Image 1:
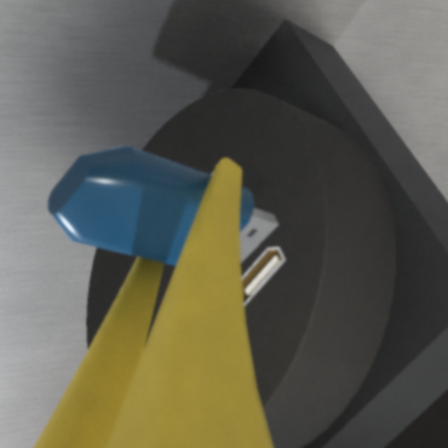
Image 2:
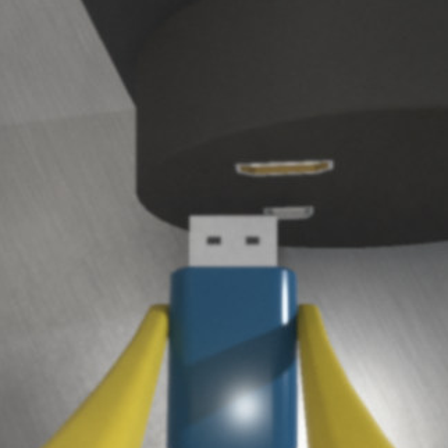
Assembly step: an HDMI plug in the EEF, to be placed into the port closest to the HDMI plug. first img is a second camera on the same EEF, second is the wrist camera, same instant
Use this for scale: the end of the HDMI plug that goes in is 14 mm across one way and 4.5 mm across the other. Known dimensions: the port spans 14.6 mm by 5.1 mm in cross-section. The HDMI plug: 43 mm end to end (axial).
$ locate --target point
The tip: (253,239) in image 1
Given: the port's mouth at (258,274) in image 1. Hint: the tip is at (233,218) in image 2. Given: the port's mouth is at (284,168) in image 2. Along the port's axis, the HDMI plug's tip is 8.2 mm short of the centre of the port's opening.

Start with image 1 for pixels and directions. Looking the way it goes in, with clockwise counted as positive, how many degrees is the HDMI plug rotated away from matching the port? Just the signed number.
+3

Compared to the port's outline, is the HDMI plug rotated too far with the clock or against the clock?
with

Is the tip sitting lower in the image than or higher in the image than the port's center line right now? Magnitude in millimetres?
higher, 6.8 mm

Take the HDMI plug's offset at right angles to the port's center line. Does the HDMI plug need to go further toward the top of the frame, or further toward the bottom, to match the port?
Further toward the bottom

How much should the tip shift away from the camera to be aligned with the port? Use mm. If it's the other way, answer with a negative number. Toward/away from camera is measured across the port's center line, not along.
5.1

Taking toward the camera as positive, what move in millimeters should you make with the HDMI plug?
-5.1 mm

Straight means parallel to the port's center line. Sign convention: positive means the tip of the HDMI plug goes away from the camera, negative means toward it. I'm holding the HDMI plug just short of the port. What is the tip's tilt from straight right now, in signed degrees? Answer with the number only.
3
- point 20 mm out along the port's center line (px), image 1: (184,255)
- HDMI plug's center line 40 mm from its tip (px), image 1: (85,189)
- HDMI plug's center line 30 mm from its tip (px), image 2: (232,402)
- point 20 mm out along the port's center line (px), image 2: (288,287)
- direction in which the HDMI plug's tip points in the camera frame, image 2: [0.00, -0.98, 0.20]
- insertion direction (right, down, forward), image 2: [-0.03, -0.99, 0.16]
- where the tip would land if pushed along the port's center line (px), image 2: (232,170)
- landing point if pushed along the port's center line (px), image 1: (282,247)
